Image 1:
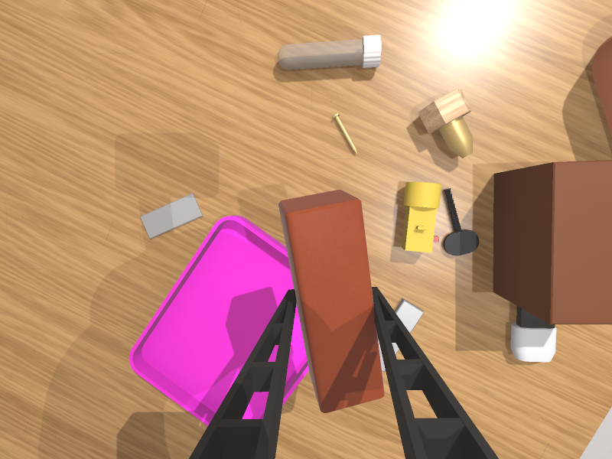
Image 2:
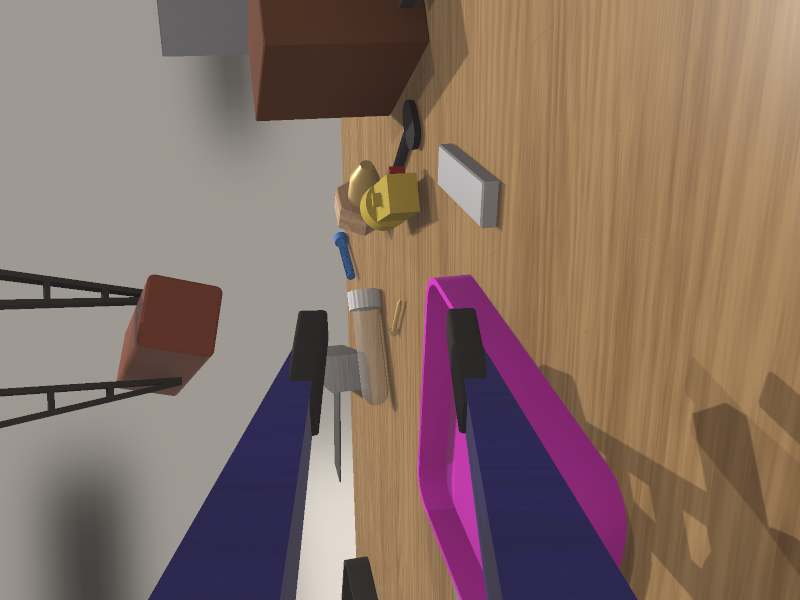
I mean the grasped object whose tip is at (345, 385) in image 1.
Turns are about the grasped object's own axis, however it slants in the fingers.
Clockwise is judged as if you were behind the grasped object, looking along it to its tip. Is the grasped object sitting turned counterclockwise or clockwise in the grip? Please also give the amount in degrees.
13 deg counterclockwise
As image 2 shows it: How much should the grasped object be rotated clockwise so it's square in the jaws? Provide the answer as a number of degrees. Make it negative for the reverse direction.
-13
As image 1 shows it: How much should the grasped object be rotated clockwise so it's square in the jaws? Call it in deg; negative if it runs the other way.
13
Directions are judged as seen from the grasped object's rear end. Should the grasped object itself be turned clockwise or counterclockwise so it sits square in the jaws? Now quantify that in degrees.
13 deg clockwise
